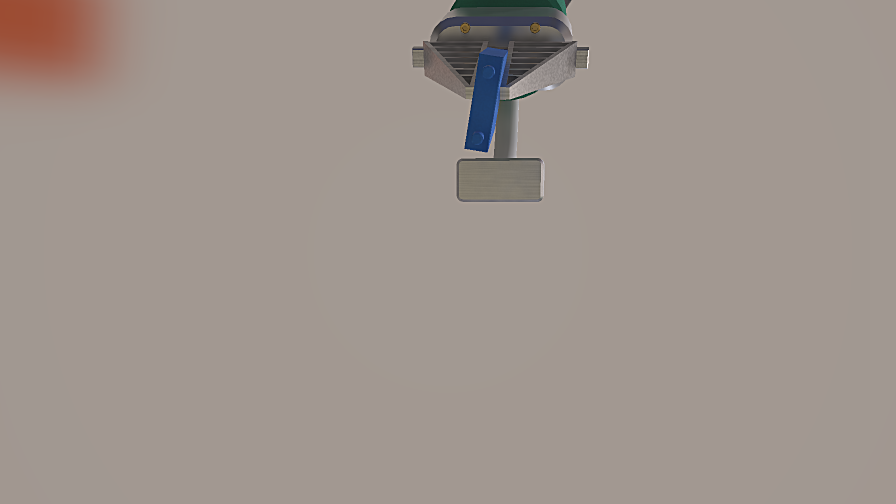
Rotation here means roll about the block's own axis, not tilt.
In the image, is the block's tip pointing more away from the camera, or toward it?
toward
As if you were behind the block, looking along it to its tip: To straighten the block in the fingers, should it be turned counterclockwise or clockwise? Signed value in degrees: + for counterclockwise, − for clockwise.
-9
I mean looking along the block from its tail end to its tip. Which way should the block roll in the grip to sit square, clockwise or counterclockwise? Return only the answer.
clockwise
